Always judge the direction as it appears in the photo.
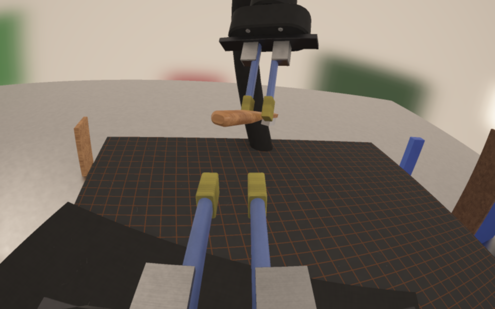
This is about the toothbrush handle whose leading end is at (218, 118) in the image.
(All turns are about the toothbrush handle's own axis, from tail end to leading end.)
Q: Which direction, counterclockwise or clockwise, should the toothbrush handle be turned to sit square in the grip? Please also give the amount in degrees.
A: Counterclockwise, 12 degrees
